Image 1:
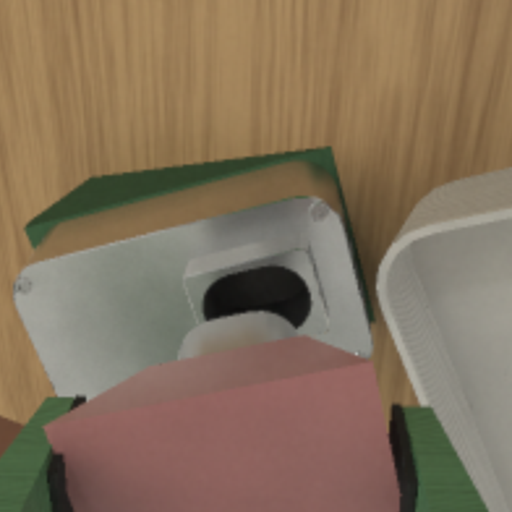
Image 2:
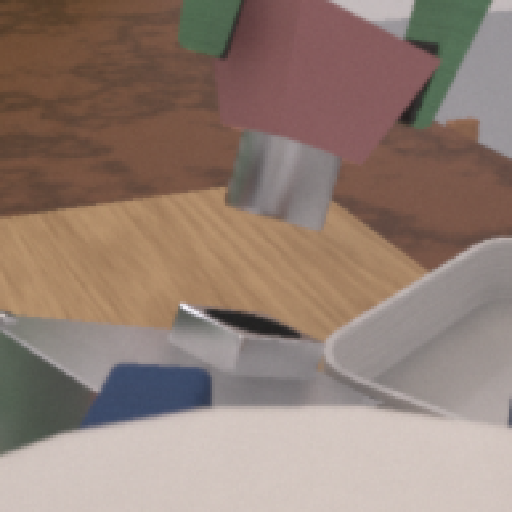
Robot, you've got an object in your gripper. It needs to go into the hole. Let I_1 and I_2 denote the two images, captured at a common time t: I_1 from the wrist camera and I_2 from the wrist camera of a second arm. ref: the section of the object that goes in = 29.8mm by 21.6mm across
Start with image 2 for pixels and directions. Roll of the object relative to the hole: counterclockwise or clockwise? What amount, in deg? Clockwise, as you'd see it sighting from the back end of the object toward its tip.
clockwise, 2.6°
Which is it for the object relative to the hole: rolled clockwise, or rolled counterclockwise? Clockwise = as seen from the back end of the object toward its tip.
clockwise
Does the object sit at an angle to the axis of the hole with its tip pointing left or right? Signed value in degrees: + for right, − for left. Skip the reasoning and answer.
2.7
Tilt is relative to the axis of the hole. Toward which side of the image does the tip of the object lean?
Right
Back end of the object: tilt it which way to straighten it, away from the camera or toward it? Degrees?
Toward the camera, 5.7°
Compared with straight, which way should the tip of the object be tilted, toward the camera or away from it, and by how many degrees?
Away from the camera, 5.7°
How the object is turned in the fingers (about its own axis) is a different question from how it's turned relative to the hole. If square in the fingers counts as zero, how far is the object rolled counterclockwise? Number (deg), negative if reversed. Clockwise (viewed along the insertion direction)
13.6
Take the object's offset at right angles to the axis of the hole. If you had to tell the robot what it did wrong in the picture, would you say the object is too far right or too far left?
I'd say it's too far left.
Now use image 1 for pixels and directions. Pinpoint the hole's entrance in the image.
[256, 305]
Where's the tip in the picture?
[241, 354]
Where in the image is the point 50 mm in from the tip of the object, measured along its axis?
[231, 472]
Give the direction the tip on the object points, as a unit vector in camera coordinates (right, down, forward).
[0.04, -0.34, 0.94]
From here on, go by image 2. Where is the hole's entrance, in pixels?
[253, 323]
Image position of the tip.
[273, 218]
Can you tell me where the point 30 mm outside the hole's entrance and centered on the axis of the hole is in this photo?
[286, 220]
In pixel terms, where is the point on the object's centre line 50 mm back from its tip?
[321, 39]
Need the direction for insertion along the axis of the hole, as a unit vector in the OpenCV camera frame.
[-0.31, 0.94, 0.15]
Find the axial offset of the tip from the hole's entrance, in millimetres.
29.2 mm
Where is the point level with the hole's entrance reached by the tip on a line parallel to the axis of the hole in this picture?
[241, 319]
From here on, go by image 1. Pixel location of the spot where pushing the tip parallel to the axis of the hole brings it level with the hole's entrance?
[246, 297]
